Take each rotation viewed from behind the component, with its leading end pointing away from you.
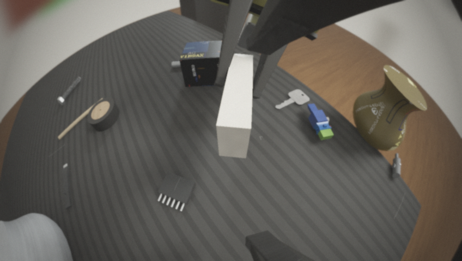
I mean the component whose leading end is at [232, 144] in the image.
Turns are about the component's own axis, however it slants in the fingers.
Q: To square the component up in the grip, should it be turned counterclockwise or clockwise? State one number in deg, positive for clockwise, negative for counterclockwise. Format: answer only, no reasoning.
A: -18
